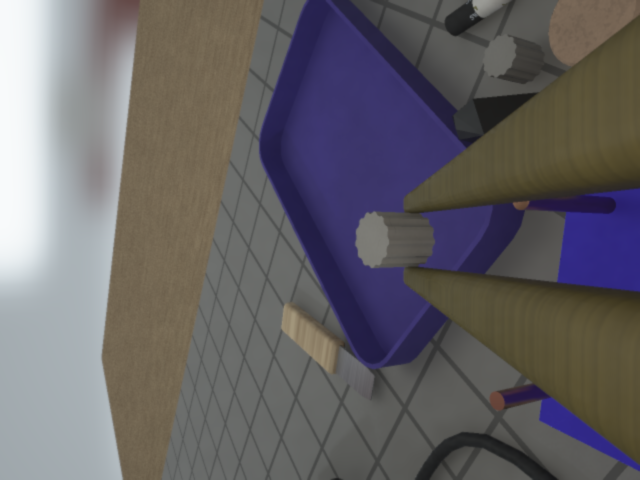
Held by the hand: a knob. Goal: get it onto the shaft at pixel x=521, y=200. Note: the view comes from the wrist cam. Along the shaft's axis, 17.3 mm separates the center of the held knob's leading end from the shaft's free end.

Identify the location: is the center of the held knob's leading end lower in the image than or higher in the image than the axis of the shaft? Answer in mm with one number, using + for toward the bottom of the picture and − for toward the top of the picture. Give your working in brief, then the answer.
Leading end at (416, 239), shaft at (521, 200)
Gap along the axis ≈ 17.3 mm
Pushed straight on, it lands at (456, 239)
Its miss has a component of 41.0 px toward the bottom of the picture
Scale that way ≈ 3.23 px/mm
Offset = 41.0 / 3.23 = 12.7 mm
So: 12.7

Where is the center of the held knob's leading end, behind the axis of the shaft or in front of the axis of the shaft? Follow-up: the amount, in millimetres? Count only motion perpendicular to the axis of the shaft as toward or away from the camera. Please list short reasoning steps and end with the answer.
Leading end at (416, 239), shaft at (521, 200)
Gap along the axis ≈ 17.3 mm
Pushed straight on, it lands at (456, 239)
Its miss has a component of 63.1 px away from the viewer
Scale that way ≈ 2.55 px/mm
Offset = 63.1 / 2.55 = 24.7 mm
So: behind, 24.7 mm

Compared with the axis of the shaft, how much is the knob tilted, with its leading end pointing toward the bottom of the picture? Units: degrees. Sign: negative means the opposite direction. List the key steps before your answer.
Leading end at (416, 239)
10 mm back along its center line: (391, 239)
If it were straight, that would be at (391, 239)
The difference has a component of 0.0 px toward the top of the picture
At about 3.29 px/mm, that's 0.0 / 3.29 = 0.0 mm
Its back end leans asin(0.0 / 10) = 0° that way
So: 0

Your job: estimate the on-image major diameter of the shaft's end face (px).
20 px

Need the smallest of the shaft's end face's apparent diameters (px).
16 px

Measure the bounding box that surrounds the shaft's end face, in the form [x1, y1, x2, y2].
[512, 190, 529, 209]

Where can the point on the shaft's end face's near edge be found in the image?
(529, 200)

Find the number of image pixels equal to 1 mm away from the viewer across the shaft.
2.9

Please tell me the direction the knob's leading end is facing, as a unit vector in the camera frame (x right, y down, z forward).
[0.86, 0.00, 0.51]

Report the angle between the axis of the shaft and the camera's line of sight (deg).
38 degrees
